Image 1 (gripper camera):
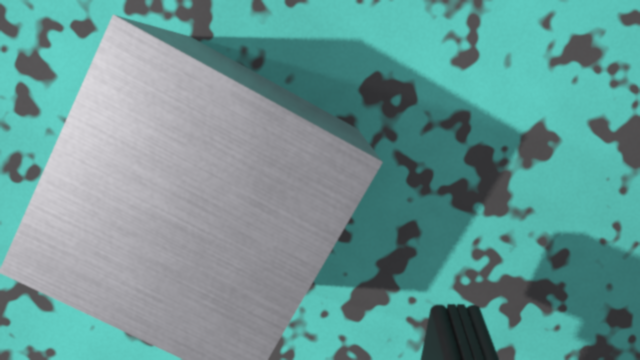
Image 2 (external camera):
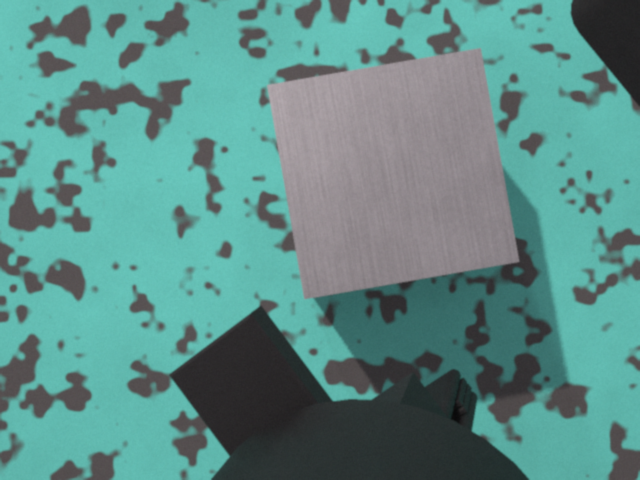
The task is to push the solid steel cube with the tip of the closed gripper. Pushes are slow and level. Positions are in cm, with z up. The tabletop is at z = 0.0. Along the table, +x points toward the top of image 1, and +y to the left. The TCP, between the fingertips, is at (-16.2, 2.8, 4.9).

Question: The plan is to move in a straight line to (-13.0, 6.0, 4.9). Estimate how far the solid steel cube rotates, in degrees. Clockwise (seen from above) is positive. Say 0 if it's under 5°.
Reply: -24

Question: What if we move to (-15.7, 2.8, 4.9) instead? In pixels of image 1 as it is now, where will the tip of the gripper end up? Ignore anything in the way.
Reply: (448, 319)

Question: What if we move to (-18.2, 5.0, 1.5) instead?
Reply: (336, 342)

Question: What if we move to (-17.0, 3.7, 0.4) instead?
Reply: (377, 286)
